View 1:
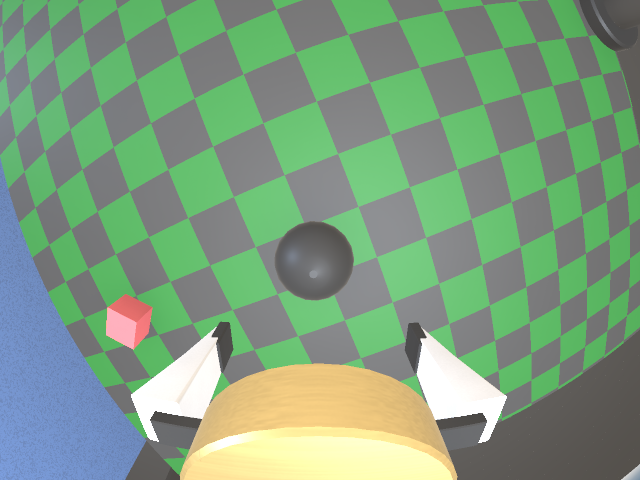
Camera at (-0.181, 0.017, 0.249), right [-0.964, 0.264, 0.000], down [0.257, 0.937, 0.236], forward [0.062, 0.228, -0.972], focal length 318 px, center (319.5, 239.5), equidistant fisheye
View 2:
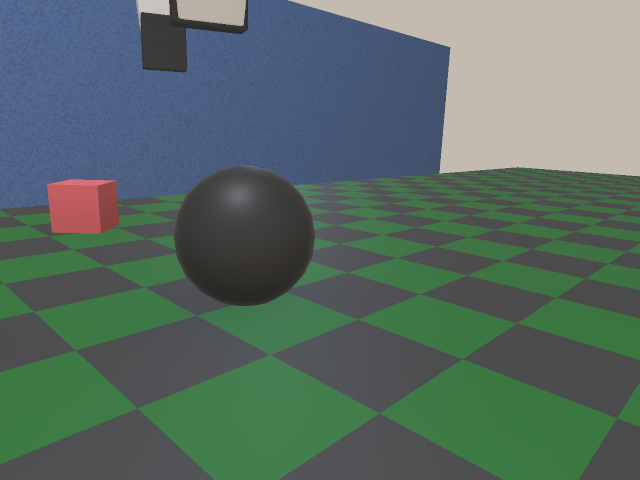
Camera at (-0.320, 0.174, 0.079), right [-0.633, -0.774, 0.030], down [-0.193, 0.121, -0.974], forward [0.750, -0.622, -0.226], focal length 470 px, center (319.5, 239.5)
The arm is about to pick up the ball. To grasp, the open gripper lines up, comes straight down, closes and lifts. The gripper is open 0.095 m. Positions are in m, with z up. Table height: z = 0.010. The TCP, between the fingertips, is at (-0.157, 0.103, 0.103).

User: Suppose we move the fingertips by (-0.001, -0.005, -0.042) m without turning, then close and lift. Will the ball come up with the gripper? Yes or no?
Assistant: No
